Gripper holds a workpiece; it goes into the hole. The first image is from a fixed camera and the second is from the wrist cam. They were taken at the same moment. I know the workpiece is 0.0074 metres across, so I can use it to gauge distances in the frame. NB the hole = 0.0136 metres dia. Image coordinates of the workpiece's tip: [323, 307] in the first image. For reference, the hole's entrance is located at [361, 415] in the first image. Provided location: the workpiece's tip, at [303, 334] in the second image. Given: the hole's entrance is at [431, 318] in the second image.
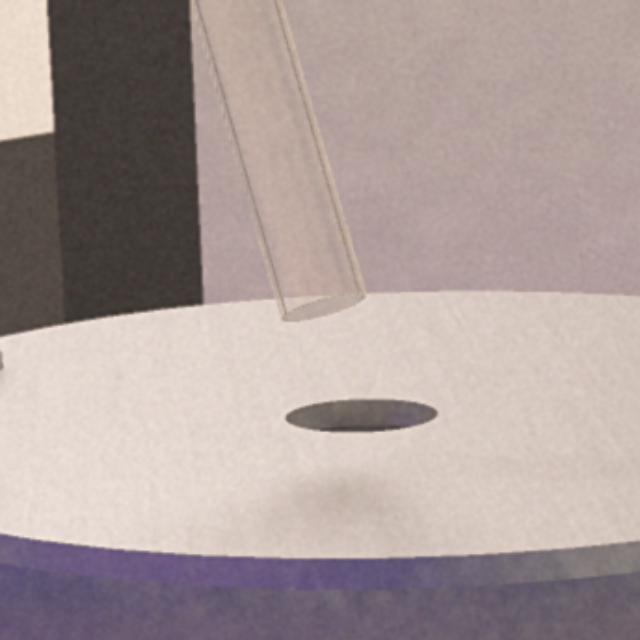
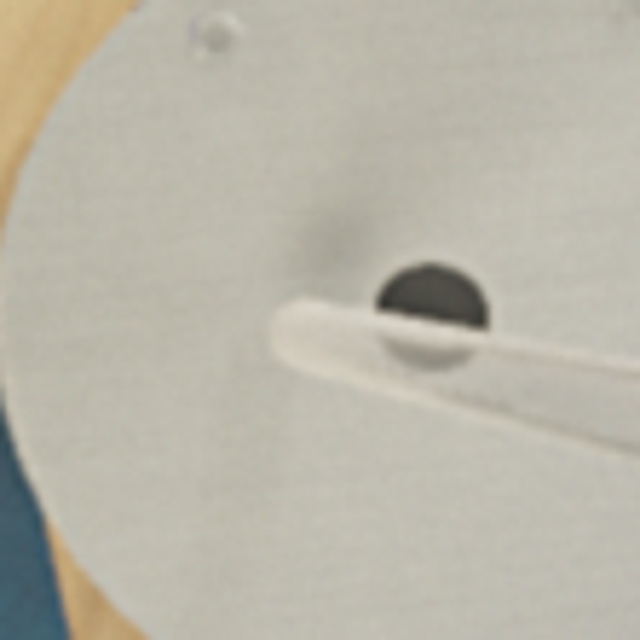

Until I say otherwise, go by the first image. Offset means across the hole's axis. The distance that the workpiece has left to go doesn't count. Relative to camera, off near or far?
Near
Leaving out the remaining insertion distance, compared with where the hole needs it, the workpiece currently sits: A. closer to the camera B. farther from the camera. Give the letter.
A
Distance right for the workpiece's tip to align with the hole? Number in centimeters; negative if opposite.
0.3
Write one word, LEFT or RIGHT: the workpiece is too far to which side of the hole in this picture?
LEFT
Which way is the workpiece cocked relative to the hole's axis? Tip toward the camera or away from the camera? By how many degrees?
toward, 22°
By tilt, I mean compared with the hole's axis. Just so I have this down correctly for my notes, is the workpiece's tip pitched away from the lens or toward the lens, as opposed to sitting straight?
Toward
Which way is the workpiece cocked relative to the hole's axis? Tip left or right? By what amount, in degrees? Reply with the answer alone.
right, 14°
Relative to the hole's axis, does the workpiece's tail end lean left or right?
left
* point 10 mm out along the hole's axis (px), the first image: [358, 303]
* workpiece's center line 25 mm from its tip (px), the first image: [243, 26]
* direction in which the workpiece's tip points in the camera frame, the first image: [0.28, 0.95, -0.11]
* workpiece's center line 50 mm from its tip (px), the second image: [445, 367]
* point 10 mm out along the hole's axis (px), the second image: [426, 347]
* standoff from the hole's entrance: 1.2 cm
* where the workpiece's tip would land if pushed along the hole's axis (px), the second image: [315, 298]
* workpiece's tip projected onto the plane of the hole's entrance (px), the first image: [329, 449]
